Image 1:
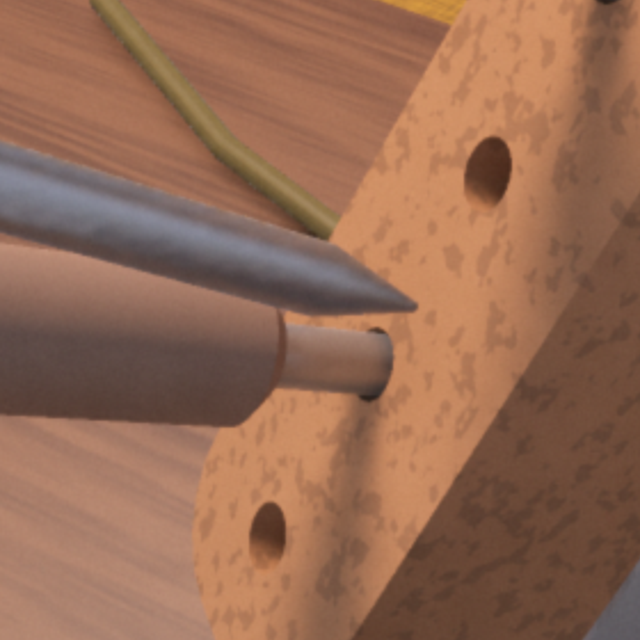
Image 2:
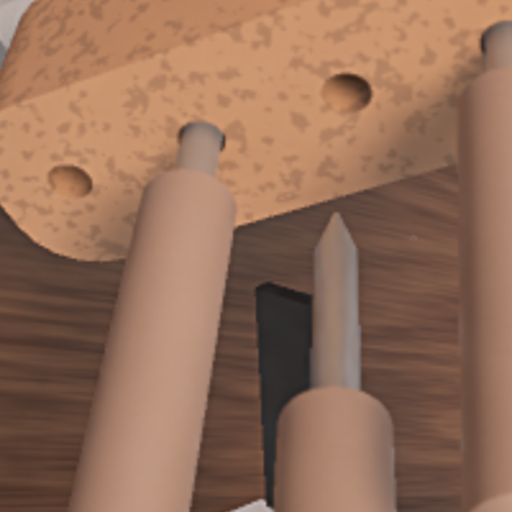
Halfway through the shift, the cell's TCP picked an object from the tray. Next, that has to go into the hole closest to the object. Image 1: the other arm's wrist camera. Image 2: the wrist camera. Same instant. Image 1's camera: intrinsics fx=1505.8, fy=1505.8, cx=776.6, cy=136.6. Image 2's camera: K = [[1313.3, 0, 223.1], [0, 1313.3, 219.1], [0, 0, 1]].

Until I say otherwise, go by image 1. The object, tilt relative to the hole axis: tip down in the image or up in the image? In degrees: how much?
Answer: 7° down
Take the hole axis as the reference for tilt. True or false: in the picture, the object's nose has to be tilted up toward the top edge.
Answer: True
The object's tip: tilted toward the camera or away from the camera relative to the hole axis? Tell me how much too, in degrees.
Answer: 1° toward
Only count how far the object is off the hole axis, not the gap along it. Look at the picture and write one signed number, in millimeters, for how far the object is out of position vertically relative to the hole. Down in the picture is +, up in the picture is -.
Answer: +12 mm
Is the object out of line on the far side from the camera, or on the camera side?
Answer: On the camera side, 7 mm.
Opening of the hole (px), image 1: (487,174)
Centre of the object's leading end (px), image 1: (415,307)
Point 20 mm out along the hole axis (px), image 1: (280,129)
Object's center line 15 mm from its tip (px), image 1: (245,257)
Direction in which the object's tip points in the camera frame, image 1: [0.66, 0.32, 0.68]
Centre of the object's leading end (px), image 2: (336,214)
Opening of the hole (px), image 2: (346,93)
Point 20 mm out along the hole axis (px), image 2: (338,196)
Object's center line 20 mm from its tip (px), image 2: (335,312)
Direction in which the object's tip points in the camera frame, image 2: [0.07, -0.61, 0.79]
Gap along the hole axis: 9 mm
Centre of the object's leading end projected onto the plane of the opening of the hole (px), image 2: (339,168)
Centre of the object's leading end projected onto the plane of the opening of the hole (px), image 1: (508,319)
